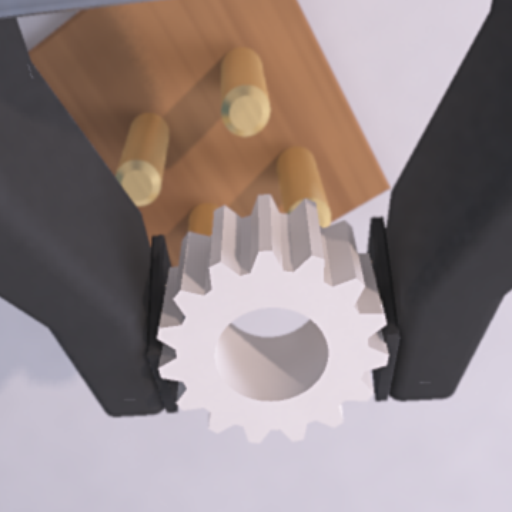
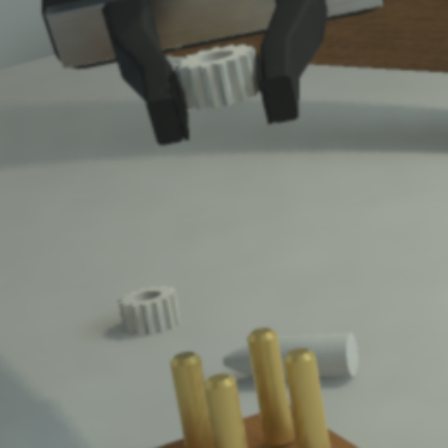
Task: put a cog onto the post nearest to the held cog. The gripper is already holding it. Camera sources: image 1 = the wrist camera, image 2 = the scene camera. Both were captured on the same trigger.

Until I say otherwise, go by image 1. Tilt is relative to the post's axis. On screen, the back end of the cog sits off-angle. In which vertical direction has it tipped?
Down
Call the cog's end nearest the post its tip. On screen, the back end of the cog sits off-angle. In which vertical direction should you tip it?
Up
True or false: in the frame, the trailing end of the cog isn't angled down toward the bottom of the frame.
False
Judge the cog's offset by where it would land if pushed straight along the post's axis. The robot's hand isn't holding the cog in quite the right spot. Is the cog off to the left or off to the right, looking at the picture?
It's off to the right.
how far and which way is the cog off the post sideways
0.8 mm right
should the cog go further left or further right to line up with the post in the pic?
further left
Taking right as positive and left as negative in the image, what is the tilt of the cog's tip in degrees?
2°
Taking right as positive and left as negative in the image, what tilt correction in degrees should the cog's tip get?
-2°
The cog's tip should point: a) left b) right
a
